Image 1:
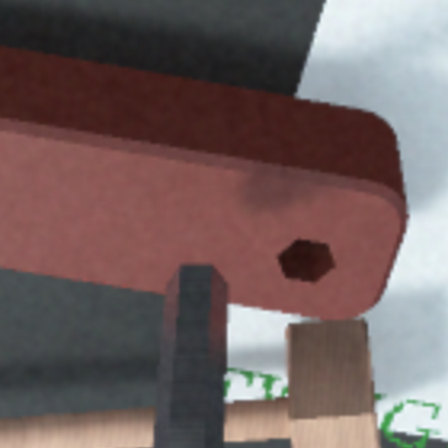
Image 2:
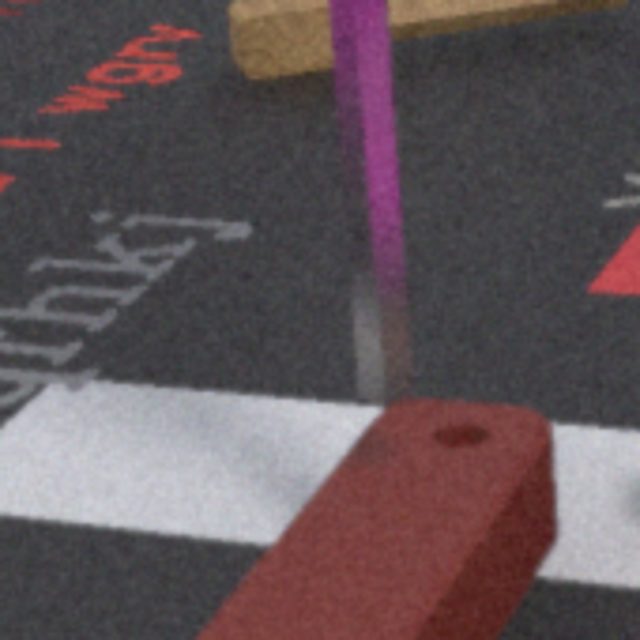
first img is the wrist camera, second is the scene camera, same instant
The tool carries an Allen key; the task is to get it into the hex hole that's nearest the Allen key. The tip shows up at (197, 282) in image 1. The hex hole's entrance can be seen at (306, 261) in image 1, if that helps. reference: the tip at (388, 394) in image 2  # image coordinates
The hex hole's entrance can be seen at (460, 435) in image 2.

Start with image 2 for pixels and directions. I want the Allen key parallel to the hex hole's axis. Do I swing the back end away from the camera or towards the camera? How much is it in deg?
away, 1°

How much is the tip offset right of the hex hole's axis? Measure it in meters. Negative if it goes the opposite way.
-0.0074

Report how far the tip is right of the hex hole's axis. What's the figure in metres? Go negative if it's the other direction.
-0.0074

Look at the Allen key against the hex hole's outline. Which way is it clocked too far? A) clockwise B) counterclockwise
B

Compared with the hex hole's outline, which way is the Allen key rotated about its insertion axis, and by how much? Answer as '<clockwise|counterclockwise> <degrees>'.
counterclockwise 13

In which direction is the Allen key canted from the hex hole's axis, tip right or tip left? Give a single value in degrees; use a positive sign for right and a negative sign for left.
0

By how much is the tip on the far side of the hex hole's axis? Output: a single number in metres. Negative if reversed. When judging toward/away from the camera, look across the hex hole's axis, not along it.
-0.0109

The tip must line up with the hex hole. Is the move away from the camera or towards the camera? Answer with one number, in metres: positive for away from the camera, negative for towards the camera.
0.0109

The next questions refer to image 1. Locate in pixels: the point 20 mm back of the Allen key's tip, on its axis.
(189, 429)

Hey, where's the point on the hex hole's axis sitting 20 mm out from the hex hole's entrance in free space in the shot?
(314, 396)

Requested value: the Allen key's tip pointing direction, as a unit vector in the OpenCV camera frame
[0.04, -0.54, 0.84]

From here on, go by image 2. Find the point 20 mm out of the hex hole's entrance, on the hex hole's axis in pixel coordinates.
(450, 266)

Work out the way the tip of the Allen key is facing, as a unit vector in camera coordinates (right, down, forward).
[0.12, 0.93, 0.36]

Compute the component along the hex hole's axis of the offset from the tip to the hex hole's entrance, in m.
0.0101 m

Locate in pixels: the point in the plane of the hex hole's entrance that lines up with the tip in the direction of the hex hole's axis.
(394, 481)

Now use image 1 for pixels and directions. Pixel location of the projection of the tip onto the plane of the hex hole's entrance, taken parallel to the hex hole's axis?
(199, 218)

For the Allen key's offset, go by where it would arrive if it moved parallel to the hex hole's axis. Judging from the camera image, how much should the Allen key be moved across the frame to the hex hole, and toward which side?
11.6 mm toward the right

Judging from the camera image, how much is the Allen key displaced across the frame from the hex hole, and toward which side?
11.6 mm toward the left
